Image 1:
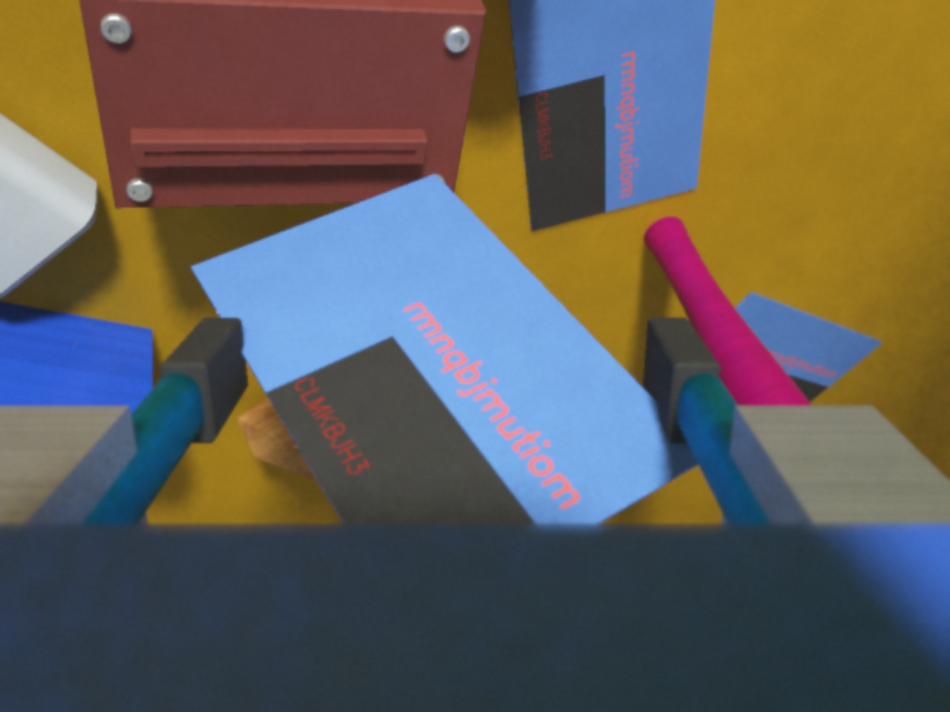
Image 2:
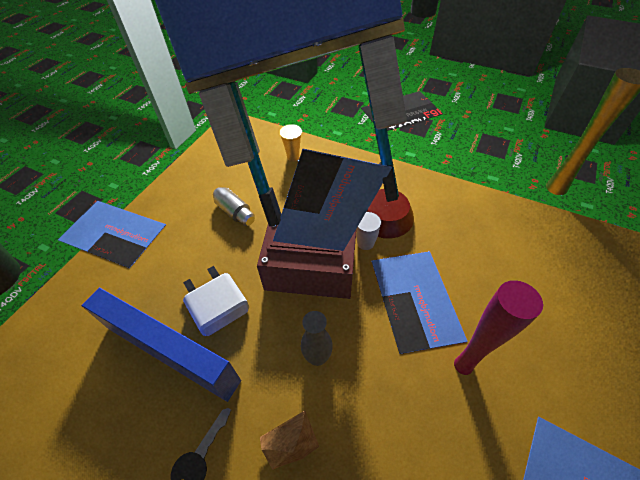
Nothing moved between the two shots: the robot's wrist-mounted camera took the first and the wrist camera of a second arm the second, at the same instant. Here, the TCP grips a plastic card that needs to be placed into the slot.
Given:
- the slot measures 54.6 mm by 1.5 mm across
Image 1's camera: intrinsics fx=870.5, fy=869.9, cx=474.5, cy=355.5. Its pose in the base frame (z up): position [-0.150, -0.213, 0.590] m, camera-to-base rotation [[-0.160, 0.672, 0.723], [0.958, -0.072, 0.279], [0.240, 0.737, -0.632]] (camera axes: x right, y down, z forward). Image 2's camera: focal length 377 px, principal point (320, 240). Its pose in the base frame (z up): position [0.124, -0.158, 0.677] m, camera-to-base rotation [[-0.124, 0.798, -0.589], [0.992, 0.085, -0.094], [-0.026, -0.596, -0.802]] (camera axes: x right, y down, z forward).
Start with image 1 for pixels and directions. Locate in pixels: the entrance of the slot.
(286, 154)
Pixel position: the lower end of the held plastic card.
(319, 219)
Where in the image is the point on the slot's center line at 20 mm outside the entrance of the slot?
(296, 216)
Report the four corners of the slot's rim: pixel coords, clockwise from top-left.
(148, 151), (412, 150), (412, 156), (149, 158)
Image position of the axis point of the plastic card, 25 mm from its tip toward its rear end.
(376, 292)
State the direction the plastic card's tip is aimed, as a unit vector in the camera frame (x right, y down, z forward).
[-0.53, -0.64, 0.56]
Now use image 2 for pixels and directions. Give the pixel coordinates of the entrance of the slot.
(304, 248)
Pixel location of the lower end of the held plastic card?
(308, 245)
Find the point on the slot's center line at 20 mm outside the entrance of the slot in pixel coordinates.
(302, 233)
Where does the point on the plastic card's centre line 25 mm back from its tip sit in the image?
(318, 224)
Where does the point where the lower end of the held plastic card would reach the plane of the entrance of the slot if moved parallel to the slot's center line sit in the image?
(309, 256)
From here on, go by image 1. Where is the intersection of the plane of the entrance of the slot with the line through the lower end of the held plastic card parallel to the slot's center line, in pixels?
(311, 178)
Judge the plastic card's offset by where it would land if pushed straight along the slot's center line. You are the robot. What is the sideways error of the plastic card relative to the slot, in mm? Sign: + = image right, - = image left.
+4.2 mm
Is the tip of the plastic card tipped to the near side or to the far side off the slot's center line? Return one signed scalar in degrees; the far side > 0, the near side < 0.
1
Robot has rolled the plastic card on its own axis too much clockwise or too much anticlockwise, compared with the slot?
anticlockwise
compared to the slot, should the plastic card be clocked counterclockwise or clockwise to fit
clockwise
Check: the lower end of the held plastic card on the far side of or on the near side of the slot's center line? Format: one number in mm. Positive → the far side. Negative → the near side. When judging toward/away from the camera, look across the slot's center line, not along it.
7.1
